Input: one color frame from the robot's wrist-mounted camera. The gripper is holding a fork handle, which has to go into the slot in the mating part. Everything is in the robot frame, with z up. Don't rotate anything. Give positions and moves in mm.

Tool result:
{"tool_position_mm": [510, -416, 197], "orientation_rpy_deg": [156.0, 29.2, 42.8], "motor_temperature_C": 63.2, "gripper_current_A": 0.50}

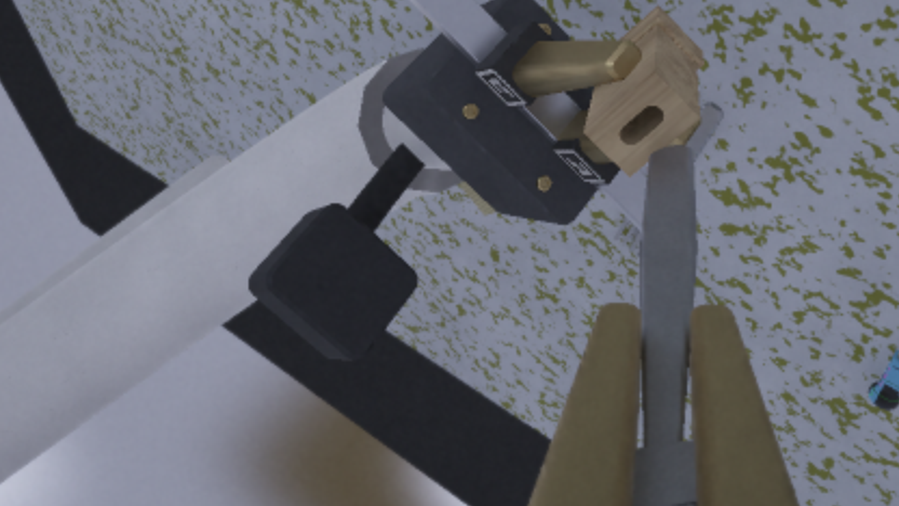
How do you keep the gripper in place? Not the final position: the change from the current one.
[0, 0, 0]
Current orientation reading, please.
[156.0, 29.2, 42.8]
